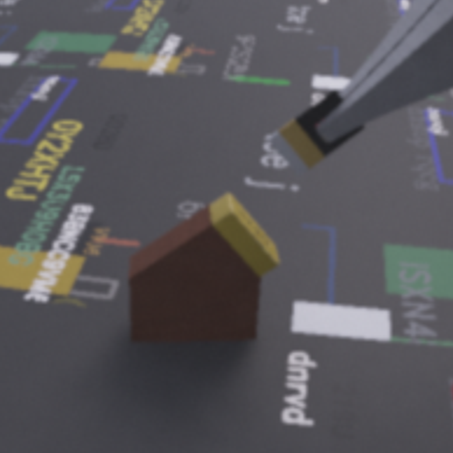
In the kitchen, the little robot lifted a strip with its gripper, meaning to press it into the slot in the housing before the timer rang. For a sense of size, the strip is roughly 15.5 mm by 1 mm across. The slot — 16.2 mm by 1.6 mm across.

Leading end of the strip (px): (283, 158)
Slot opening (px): (255, 228)
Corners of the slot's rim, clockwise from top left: (239, 210), (269, 244), (269, 246), (240, 213)
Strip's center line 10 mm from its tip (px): (309, 138)
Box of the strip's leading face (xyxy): [267, 138, 298, 177]
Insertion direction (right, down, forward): [-0.79, 0.54, 0.28]
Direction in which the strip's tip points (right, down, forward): [-0.77, 0.58, 0.28]
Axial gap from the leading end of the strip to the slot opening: 20.5 mm
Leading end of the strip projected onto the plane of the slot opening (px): (228, 194)
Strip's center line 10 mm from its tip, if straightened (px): (310, 139)
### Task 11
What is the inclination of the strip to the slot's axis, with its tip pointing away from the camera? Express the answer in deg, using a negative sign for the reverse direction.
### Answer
0
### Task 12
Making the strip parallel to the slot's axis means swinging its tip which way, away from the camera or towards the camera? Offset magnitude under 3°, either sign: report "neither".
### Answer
neither
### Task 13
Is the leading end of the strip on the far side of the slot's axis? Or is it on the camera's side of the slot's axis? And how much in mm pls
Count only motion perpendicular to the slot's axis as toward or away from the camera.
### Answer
Hard to tell from this view: probably between 16.0 mm to the camera's side and 2.0 mm to the camera's side. I'd look again from closer, or from another side.
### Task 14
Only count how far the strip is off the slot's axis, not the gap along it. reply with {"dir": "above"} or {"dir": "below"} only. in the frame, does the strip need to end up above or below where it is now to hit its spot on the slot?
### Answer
{"dir": "below"}
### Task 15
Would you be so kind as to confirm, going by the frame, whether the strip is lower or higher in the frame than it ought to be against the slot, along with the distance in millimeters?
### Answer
Higher, 13.3 mm
